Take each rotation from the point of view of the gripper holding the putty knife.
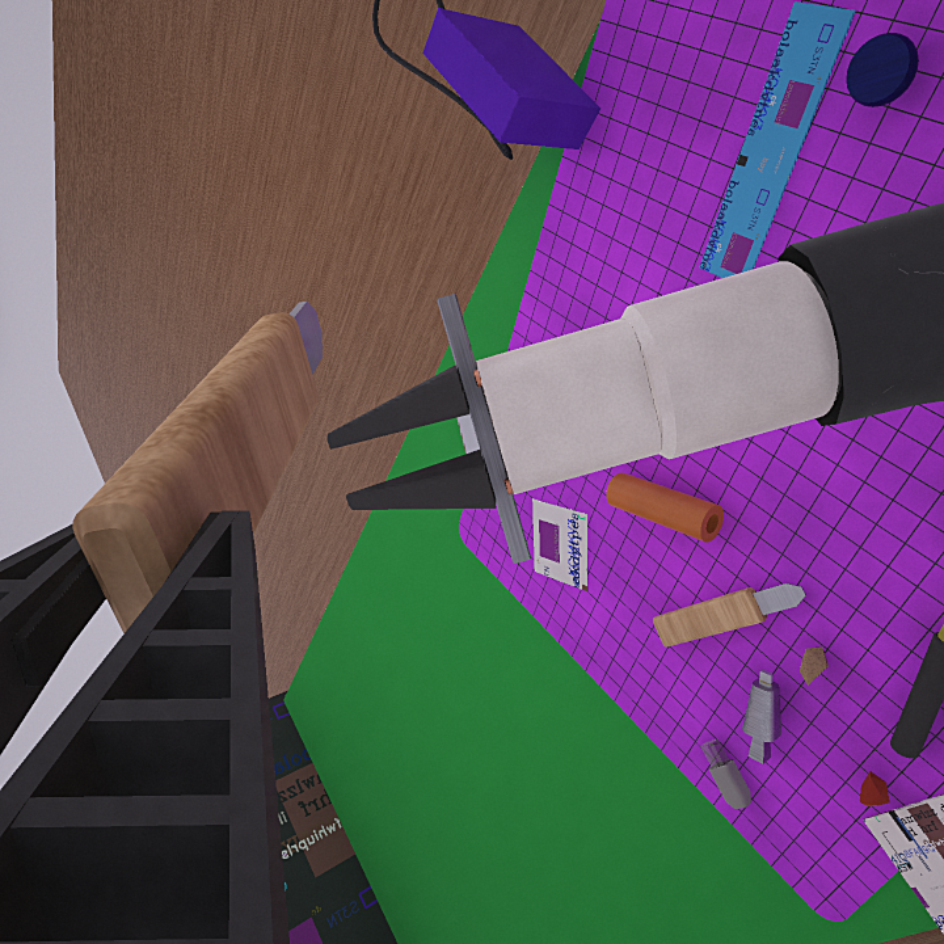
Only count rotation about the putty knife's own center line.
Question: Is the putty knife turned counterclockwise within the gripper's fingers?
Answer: yes

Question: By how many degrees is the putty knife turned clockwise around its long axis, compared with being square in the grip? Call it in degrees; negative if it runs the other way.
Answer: -10
